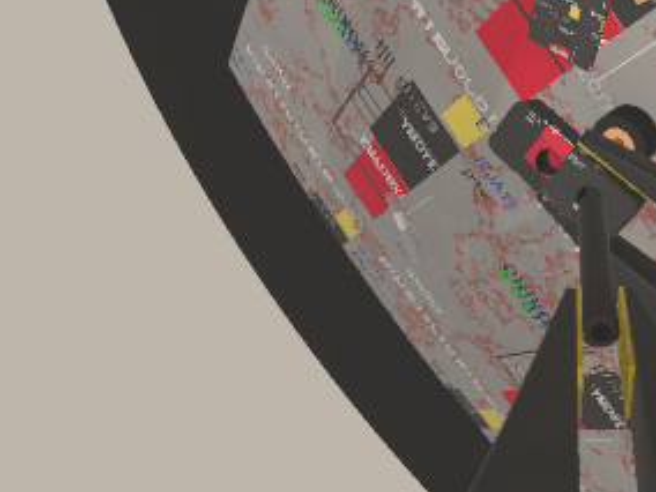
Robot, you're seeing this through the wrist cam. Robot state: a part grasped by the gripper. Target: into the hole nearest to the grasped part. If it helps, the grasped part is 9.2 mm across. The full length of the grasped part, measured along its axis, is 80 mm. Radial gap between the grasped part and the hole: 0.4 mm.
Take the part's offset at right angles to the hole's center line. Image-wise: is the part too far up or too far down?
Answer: Too far down

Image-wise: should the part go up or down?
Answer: Up

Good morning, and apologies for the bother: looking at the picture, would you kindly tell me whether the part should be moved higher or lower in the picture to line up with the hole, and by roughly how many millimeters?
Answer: Higher, by 2 mm

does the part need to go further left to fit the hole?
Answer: yes

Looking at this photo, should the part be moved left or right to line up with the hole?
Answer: It should be moved left.

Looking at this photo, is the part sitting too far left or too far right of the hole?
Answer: It's sitting too far right.

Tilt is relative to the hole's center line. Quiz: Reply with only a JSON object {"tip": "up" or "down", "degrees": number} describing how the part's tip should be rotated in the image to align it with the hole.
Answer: {"tip": "down", "degrees": 8}

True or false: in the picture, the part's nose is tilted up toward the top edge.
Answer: True

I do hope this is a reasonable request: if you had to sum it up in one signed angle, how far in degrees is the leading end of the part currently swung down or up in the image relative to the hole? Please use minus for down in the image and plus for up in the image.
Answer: +8°

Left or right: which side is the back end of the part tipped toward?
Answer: Right
